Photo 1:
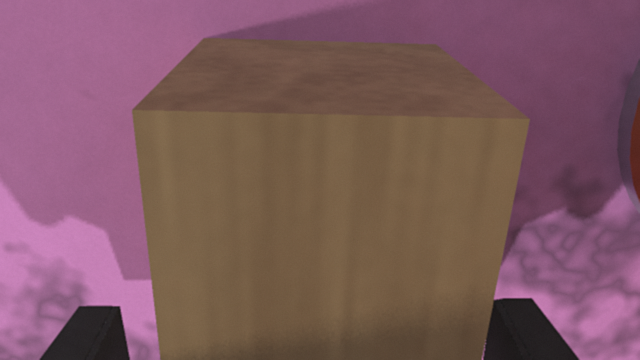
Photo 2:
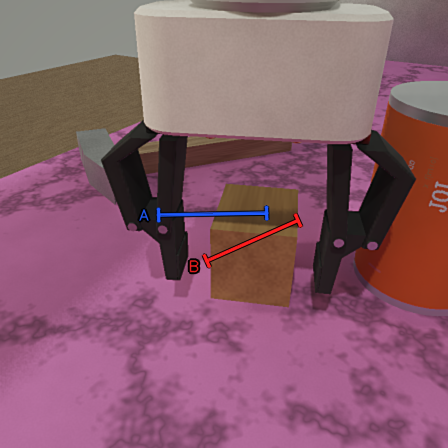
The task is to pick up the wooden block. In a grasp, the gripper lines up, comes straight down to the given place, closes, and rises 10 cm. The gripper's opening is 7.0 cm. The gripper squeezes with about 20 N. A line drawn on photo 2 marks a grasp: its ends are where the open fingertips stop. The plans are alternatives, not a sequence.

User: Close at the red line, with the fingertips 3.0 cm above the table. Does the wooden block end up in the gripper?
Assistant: No

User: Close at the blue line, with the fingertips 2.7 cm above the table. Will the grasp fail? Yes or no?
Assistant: Yes

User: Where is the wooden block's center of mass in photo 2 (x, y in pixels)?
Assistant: (255, 242)
